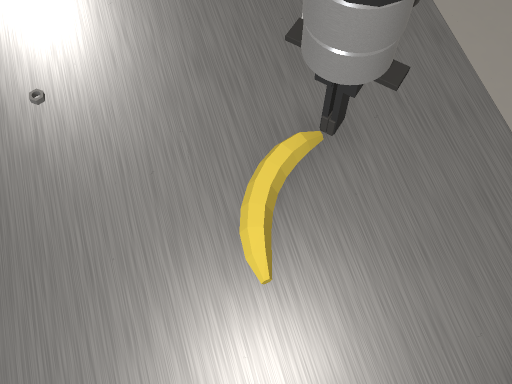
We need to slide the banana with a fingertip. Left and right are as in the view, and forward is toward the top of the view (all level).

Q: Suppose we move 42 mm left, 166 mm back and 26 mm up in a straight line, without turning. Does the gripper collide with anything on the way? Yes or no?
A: Yes
